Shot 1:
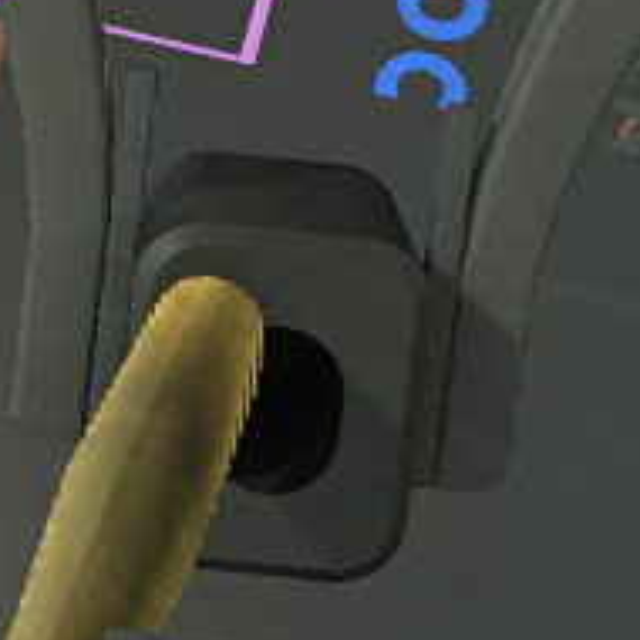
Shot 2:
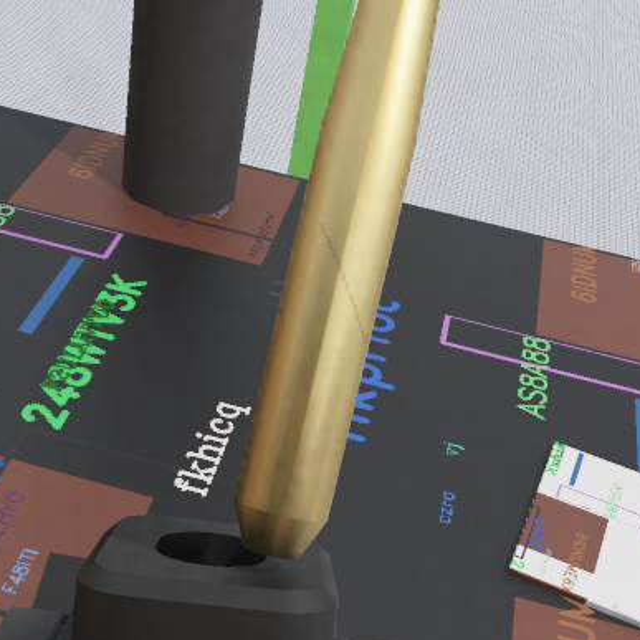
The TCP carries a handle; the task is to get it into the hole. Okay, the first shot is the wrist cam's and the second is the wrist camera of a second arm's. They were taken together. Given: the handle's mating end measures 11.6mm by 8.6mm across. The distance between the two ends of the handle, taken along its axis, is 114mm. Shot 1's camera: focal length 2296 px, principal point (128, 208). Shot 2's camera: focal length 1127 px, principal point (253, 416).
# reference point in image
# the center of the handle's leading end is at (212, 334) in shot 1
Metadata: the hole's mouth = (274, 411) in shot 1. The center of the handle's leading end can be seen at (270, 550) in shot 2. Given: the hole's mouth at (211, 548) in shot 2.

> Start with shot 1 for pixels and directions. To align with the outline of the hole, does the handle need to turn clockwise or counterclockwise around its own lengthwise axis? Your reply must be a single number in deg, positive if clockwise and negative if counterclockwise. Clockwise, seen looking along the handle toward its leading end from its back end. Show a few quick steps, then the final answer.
Across its leading end, its midline runs from (178, 330) to (245, 339)
Matched to the hole, that would run from (178, 330) to (245, 339)
So it's rolled about 0°
Final answer: 0
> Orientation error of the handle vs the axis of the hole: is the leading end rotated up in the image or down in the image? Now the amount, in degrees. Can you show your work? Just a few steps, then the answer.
Leading end at (212, 334)
50 mm back along its center line: (91, 605)
If it were straight, that would be at (210, 549)
The difference has a component of 61.1 px down in the image
At about 17.15 px/mm, that's 61.1 / 17.15 = 3.6 mm
Its back end leans asin(3.6 / 50) = 4° that way, so its leading end points up in the image
Final answer: 4° up
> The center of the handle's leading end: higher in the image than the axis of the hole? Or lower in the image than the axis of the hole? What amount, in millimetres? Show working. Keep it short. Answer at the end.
Leading end at (212, 334), hole at (274, 411)
Gap along the axis ≈ 1.8 mm
Pushed straight in, it lands at (212, 329)
Its miss has a component of 81.5 px up in the image
Scale that way ≈ 12.49 px/mm
Offset = 81.5 / 12.49 = 6.5 mm
Final answer: 6.5 mm higher
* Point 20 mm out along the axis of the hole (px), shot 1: (281, 489)
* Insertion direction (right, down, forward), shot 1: [0.04, -0.18, 0.98]
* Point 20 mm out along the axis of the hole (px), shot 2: (232, 342)
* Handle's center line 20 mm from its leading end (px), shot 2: (320, 336)
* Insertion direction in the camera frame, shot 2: [-0.10, 0.99, 0.11]
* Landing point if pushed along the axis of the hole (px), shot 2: (268, 569)
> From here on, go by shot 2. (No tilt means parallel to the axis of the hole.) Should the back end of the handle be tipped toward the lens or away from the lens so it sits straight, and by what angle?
Toward the lens, 5°
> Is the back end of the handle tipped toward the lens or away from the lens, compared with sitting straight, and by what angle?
Away from the lens, 5°
